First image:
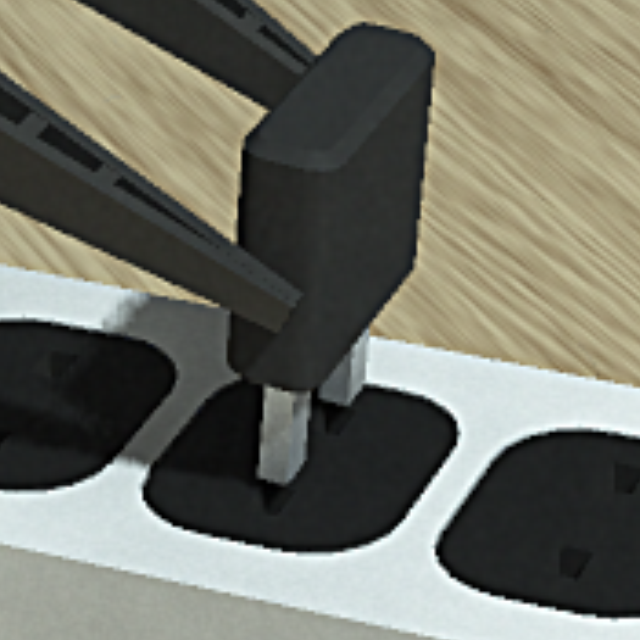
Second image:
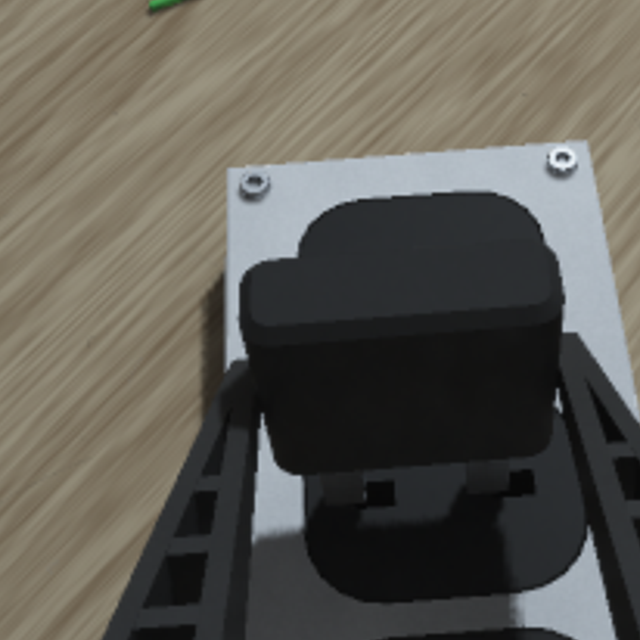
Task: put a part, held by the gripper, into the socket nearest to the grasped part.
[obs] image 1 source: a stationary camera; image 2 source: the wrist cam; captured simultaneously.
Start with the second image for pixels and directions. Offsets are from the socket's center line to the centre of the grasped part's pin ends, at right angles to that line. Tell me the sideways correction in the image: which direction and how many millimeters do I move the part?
Right, 4 mm
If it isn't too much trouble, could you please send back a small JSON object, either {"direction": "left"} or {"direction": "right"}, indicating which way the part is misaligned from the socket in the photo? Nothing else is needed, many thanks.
{"direction": "left"}
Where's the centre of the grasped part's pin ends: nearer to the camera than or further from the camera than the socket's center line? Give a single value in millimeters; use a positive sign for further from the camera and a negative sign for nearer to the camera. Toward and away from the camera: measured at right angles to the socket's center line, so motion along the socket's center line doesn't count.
0
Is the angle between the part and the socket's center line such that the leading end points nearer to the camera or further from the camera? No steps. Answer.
nearer
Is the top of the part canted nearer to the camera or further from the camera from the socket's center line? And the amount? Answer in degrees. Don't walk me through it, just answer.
further, 5°
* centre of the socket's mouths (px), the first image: (301, 459)
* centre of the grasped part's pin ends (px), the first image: (311, 433)
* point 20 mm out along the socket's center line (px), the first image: (301, 326)
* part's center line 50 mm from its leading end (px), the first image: (340, 99)
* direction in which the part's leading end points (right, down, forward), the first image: [-0.06, 0.90, 0.44]
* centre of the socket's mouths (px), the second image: (443, 489)
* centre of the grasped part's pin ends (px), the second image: (416, 488)
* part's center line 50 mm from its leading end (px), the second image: (400, 292)
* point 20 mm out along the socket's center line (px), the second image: (441, 431)
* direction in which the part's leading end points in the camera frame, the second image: [0.04, 0.60, 0.80]
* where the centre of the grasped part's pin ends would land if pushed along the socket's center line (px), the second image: (416, 492)
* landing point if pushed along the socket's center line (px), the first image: (311, 443)
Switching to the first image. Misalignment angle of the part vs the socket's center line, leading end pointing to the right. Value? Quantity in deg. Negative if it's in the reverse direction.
-4
